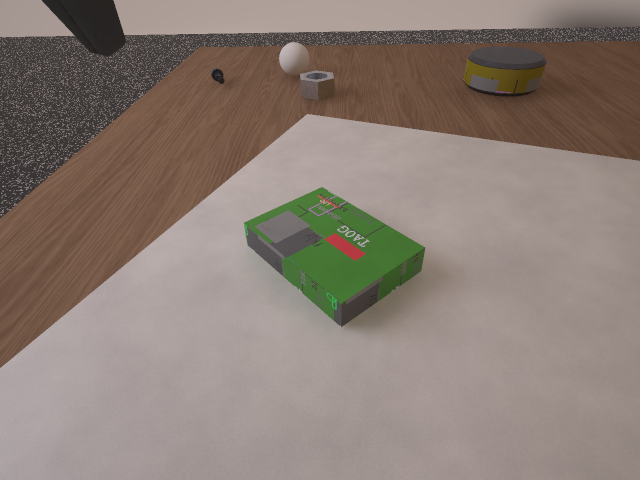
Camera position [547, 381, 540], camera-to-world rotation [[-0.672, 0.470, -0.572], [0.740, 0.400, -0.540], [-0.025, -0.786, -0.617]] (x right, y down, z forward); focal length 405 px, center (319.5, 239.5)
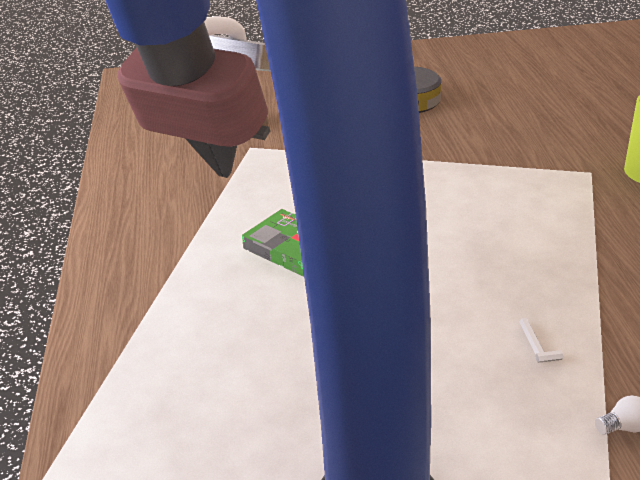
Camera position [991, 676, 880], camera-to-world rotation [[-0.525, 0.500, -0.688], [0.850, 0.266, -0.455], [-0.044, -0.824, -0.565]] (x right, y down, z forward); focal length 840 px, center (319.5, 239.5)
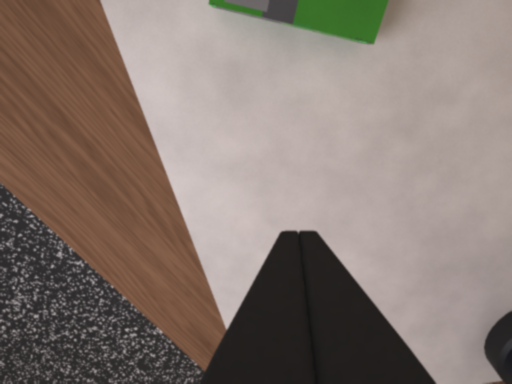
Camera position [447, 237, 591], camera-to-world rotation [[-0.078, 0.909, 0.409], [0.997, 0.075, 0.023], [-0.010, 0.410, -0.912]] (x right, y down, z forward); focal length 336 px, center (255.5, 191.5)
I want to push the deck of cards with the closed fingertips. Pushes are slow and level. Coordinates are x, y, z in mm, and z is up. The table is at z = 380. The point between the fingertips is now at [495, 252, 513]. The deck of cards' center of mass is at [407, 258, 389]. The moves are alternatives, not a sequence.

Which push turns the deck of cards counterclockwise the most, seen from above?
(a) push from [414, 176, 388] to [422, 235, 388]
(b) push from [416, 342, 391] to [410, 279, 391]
(a)

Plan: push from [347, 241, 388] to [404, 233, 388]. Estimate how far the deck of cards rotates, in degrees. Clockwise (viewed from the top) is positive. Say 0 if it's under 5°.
-34

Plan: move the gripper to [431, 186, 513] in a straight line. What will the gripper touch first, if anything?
Nothing
